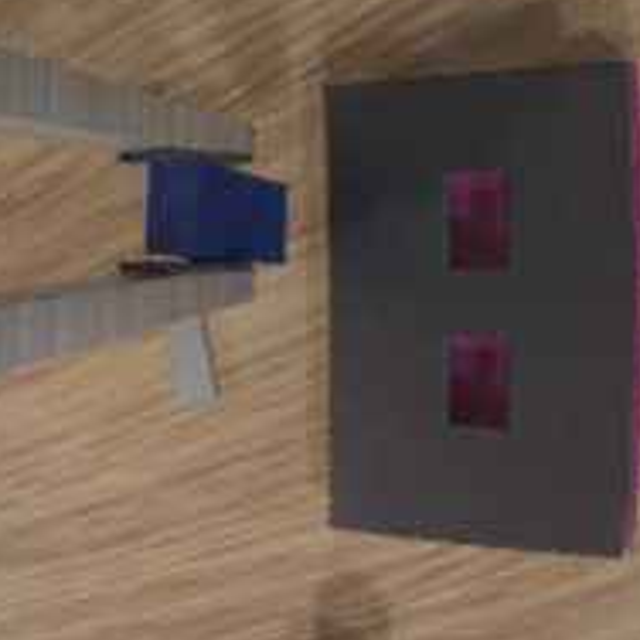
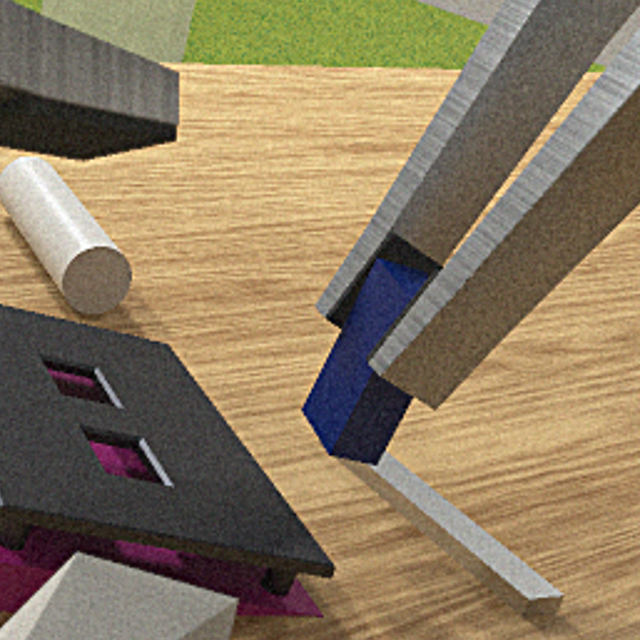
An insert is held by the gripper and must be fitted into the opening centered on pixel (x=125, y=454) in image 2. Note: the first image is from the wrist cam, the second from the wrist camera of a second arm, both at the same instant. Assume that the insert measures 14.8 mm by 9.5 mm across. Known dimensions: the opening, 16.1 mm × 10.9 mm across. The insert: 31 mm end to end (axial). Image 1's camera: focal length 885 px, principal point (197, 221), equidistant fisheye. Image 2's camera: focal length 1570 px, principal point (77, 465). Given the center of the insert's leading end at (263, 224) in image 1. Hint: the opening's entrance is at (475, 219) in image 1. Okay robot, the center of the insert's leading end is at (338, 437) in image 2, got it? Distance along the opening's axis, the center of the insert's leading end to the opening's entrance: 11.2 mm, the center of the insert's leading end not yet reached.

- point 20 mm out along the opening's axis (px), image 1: (444, 219)
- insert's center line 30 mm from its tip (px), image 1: (174, 207)
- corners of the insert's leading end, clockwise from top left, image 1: (243, 185), (288, 184), (285, 265), (239, 264)
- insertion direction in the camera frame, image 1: [0.54, 0.00, 0.84]
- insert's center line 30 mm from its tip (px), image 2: (415, 288)
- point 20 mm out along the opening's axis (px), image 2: (167, 348)
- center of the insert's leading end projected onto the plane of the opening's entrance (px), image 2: (313, 492)
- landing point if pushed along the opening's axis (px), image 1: (290, 224)
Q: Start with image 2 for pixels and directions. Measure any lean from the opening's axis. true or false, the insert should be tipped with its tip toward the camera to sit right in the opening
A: true
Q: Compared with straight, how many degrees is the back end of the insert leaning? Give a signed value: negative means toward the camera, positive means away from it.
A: -5°
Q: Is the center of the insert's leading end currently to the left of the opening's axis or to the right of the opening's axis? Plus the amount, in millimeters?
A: right, 32.2 mm
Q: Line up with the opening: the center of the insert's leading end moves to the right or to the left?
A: left
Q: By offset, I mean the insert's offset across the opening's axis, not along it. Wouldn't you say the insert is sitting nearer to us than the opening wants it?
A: No
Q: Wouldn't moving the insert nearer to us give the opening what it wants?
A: Yes
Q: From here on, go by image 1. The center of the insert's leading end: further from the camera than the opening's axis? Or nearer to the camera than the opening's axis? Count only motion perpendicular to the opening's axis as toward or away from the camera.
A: further
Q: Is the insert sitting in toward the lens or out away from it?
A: out
